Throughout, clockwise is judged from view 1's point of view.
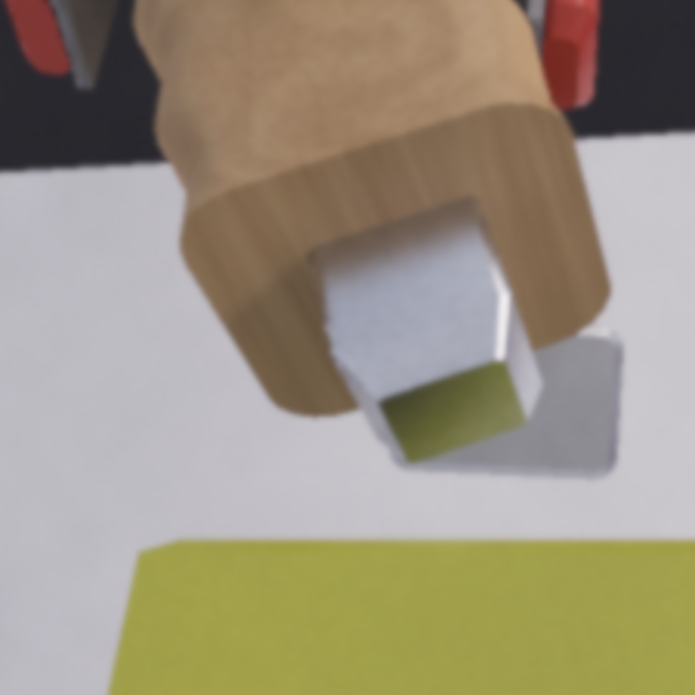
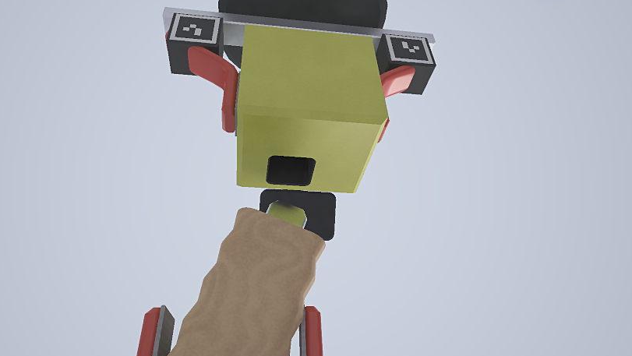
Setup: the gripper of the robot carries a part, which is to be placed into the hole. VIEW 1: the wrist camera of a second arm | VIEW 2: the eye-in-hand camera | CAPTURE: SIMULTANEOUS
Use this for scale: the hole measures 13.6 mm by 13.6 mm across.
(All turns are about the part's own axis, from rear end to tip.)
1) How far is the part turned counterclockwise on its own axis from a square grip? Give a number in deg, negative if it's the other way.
12
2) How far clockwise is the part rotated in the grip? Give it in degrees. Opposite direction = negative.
-12
